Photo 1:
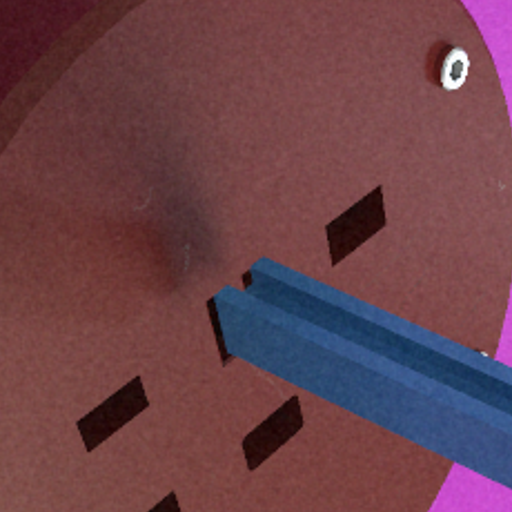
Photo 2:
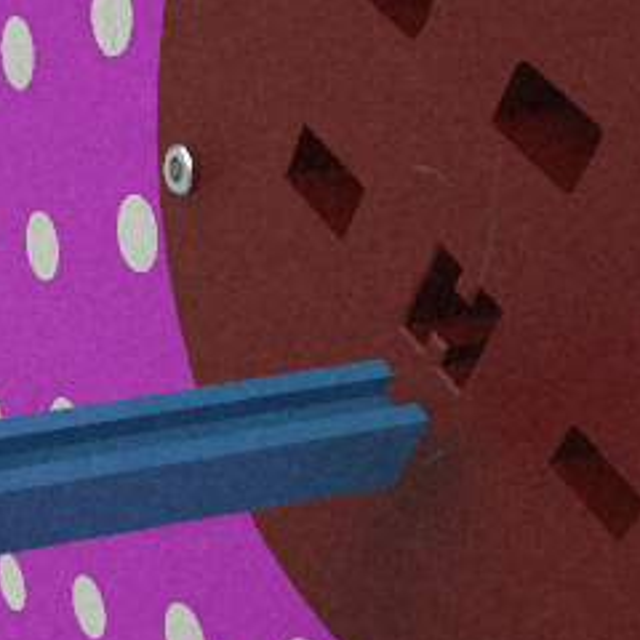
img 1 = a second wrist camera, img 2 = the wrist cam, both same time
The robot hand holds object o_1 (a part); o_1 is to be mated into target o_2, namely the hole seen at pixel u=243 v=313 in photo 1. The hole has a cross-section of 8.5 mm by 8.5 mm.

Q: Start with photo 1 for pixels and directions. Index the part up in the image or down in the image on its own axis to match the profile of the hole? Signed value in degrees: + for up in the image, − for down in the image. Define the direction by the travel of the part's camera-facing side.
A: 0.0

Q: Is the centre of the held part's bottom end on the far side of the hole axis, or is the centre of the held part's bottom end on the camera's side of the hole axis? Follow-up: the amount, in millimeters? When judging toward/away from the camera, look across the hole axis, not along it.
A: 7.6 mm to the camera's side

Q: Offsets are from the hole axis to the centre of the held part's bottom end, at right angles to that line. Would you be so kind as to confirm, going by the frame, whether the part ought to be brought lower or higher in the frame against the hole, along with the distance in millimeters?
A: Lower, 0.9 mm

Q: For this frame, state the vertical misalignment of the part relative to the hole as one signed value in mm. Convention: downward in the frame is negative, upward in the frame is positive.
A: +0.9 mm

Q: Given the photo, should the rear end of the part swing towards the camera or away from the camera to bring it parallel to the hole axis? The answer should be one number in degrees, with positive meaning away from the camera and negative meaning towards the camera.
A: -2.4

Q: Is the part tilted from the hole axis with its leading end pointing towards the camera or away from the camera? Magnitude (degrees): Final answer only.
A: 2.4° towards

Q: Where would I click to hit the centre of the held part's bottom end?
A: (245, 304)

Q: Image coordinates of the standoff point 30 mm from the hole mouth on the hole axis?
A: (461, 418)

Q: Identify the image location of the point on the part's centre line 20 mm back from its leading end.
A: (401, 377)

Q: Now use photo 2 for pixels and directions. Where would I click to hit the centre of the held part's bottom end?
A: (387, 422)

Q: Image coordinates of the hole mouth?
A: (447, 319)

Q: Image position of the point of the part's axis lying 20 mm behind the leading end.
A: (171, 458)

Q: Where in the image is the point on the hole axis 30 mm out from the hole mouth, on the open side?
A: (121, 385)

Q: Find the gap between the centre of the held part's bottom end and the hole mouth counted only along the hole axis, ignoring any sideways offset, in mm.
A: 5.7

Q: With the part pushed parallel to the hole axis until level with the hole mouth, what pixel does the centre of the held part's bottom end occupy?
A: (445, 409)

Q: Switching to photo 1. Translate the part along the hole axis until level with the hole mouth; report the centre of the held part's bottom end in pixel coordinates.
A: (204, 285)

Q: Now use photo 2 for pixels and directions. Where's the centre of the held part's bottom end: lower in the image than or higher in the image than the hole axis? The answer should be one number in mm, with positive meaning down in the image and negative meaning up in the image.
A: 7.3

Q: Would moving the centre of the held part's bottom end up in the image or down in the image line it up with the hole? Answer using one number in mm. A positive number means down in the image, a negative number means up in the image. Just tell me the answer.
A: -7.3

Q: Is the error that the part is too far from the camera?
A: Yes

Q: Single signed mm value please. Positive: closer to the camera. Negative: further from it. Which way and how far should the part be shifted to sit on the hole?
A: 2.3
